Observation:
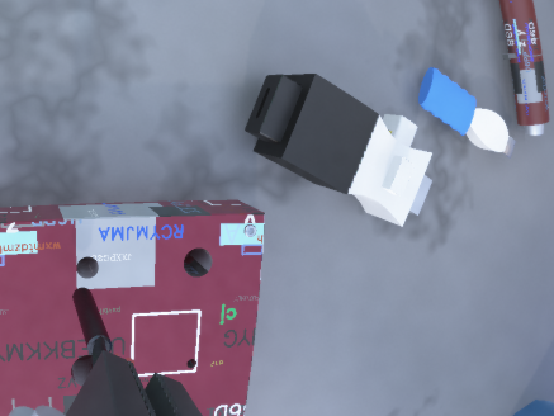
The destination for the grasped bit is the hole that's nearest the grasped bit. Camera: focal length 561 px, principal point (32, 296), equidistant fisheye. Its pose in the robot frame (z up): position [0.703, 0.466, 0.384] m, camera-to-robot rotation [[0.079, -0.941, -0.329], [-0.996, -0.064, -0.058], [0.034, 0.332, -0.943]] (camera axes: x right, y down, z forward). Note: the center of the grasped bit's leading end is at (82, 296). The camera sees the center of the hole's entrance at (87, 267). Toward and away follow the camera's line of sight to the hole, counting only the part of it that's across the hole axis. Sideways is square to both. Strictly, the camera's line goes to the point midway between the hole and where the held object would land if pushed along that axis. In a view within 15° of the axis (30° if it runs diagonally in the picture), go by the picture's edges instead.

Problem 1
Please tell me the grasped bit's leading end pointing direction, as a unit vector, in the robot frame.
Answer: [0.00, 0.00, -1.00]

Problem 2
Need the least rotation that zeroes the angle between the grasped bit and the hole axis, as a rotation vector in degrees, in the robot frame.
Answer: [0, 0, 0]

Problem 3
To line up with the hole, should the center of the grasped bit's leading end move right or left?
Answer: Right

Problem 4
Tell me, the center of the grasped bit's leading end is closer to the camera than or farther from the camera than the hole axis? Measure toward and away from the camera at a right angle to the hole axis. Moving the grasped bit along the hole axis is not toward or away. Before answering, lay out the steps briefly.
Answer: Leading end at (82, 296), hole at (87, 267)
Gap along the axis ≈ 8.3 mm
Pushed straight in, it lands at (78, 287)
Its miss has a component of 14.8 px farther from the camera
Scale that way ≈ 3.06 px/mm
Offset = 14.8 / 3.06 = 4.8 mm
So: Farther

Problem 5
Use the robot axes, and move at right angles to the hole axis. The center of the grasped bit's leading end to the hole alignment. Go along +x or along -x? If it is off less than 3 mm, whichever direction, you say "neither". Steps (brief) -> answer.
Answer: Move right ≈ 4.7 mm, along [0.45, -0.89, 0.00]
Move farther from the camera ≈ -4.8 mm, along [-0.89, -0.45, 0.00]
x: 4.7 × 0.45 + -4.8 × -0.89 = 6.4 mm
So: +x
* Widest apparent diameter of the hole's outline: 22 px
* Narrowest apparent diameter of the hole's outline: 21 px
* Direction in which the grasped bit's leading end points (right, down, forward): [-0.03, -0.33, 0.94]
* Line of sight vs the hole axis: 18 deg
